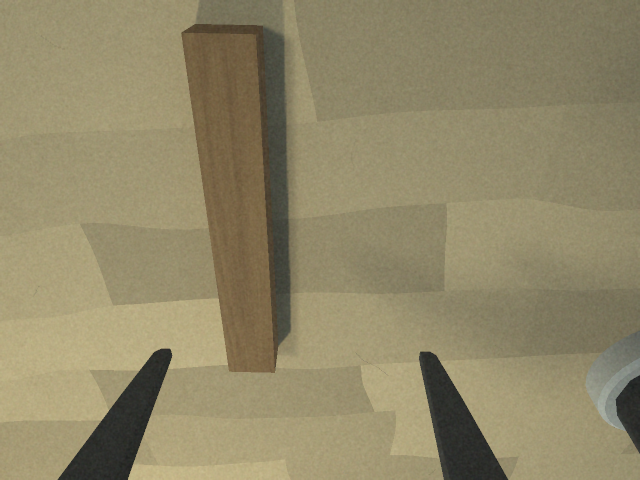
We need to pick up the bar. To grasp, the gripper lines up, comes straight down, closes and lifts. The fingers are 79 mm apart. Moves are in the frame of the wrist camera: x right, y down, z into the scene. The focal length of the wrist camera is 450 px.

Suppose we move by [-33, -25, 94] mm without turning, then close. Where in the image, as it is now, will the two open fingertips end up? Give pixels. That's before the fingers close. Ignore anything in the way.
[168, 260] and [318, 261]

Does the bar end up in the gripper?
Yes.

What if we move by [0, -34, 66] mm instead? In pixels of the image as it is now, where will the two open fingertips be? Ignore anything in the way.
[218, 243] and [387, 245]

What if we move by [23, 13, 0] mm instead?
[243, 393] and [492, 396]

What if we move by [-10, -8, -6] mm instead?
[131, 330] and [389, 332]

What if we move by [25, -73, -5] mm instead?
[247, 120] and [505, 120]

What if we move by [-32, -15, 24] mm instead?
[108, 296] and [319, 298]

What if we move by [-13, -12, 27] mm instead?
[161, 302] and [369, 304]

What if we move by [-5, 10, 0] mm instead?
[155, 382] and [403, 385]

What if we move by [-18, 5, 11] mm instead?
[131, 358] and [360, 360]
